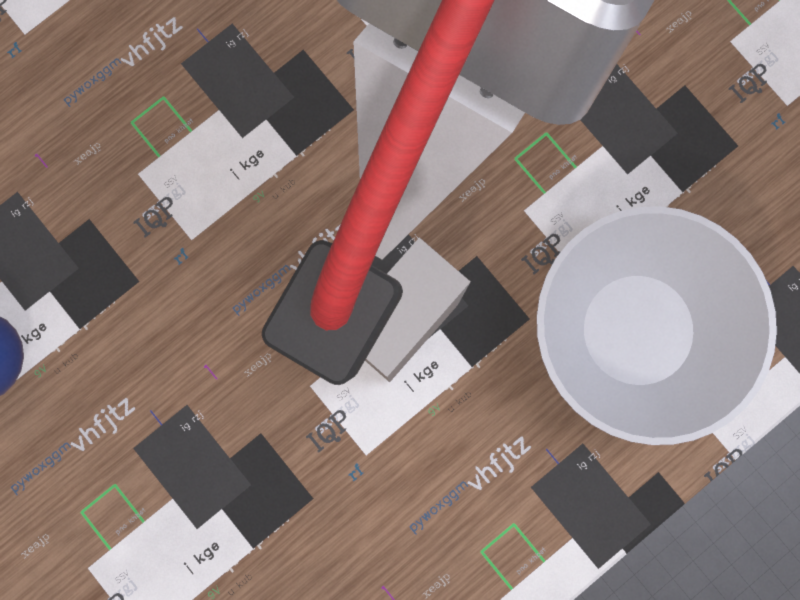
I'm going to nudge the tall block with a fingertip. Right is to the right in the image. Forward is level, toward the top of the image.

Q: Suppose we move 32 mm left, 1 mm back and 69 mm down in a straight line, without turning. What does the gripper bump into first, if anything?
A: Nothing
